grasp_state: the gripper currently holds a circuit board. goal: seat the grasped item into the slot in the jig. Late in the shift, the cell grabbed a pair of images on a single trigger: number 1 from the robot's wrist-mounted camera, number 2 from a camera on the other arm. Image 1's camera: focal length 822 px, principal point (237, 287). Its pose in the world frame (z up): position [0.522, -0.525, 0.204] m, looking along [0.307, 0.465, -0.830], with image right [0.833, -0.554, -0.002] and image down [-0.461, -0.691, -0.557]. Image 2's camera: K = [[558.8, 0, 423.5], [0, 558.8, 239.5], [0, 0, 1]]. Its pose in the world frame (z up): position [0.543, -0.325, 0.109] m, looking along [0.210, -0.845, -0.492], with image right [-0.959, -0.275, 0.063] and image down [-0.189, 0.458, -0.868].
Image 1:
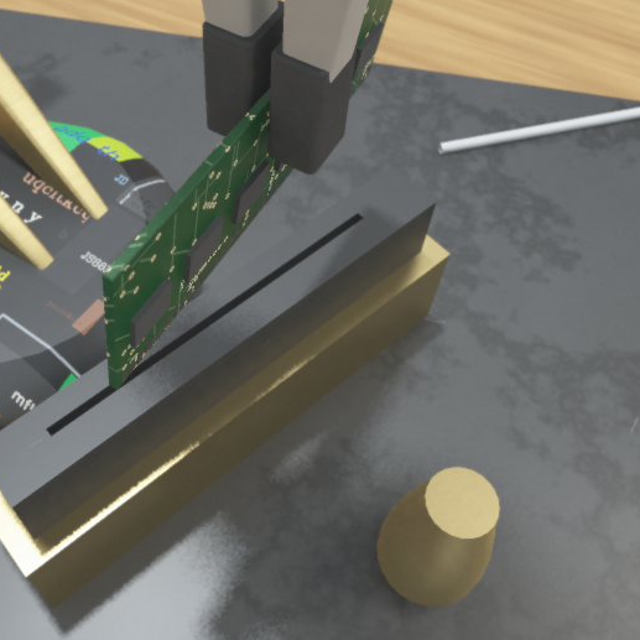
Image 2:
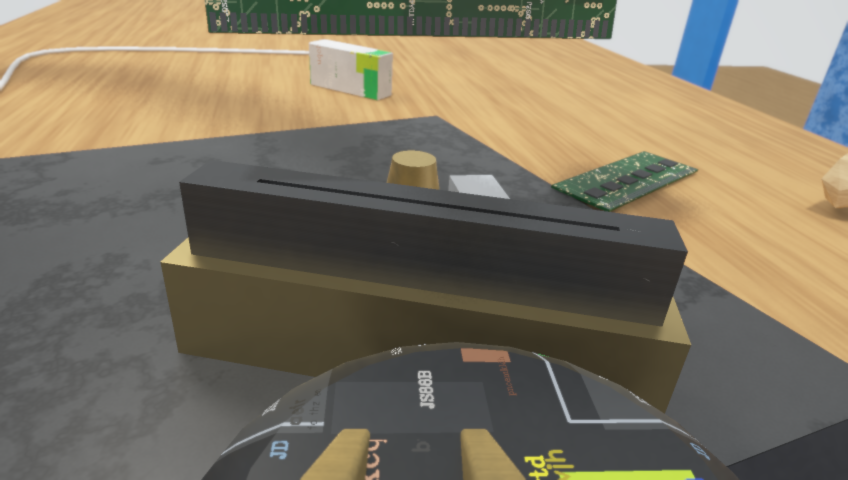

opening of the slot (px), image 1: (218, 314)
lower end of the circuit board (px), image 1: (257, 208)
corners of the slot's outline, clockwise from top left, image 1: (52, 424), (352, 216), (358, 221), (58, 431)
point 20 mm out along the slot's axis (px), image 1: (215, 261)
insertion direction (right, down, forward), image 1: [0.00, 0.56, 0.83]
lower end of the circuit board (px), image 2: (420, 36)
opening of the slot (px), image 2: (431, 203)
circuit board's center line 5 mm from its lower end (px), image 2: (420, 11)
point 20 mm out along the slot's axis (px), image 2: (437, 122)
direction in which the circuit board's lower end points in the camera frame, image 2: [-0.02, 0.92, 0.40]
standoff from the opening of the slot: 36.9 mm
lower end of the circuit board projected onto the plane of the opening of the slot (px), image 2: (411, 191)
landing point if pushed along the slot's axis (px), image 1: (254, 315)

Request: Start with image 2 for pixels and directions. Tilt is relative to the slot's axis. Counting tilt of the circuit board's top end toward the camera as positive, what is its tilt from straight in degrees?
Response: -6°

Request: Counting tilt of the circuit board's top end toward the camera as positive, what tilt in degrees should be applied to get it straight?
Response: 6°

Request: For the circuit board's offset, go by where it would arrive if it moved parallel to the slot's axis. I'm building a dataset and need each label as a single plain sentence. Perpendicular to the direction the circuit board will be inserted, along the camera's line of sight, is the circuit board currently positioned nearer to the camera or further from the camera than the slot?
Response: It is positioned further from the camera.

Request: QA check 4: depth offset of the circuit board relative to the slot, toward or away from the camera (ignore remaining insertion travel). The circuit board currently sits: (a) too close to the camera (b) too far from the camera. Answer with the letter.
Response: b

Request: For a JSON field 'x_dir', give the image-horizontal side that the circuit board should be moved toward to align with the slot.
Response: right

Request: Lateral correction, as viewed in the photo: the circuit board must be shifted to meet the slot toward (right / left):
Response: Right

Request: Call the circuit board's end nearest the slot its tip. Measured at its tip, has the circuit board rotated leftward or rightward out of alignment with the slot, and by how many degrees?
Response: Rightward, 2°

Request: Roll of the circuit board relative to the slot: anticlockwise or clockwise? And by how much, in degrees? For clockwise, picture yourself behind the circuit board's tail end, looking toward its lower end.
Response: anticlockwise, 18°
